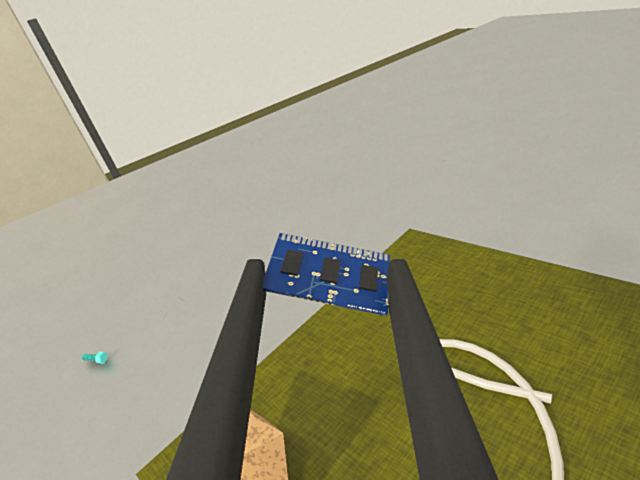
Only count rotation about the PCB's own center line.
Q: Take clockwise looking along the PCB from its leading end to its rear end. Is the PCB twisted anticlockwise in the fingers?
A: Yes
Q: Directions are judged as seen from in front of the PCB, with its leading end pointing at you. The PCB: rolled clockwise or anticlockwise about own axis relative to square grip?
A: Anticlockwise
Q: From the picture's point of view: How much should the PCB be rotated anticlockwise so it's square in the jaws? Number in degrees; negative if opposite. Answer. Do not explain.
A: 7.8
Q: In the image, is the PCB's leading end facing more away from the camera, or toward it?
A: Away
